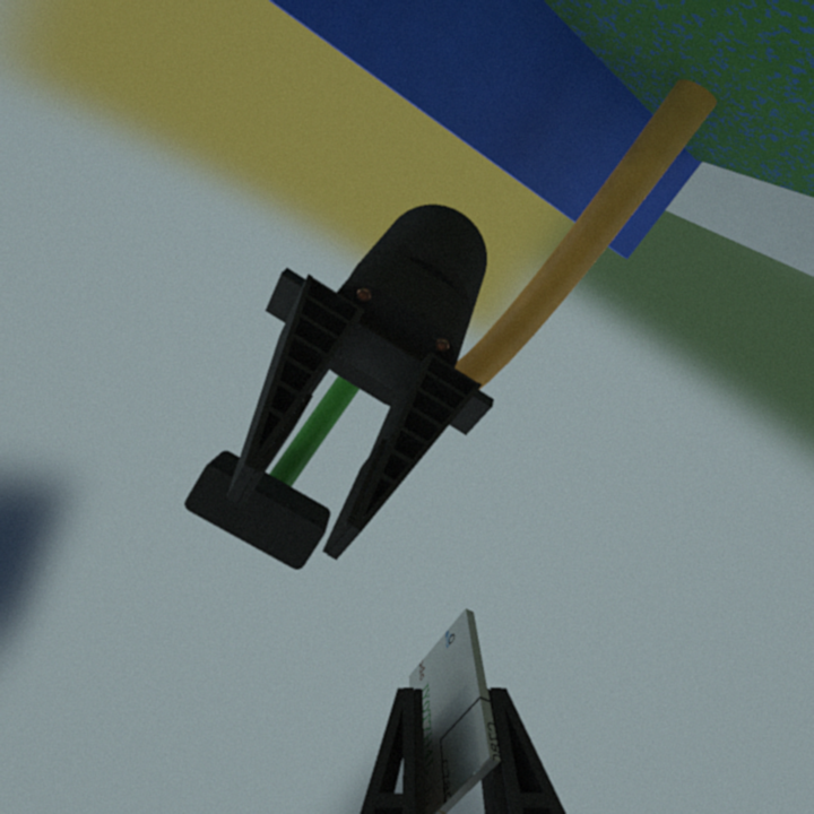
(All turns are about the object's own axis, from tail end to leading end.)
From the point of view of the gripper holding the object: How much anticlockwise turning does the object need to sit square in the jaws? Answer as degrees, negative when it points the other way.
+31
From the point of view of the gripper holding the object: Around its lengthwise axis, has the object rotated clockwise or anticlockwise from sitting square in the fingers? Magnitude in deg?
31 deg clockwise
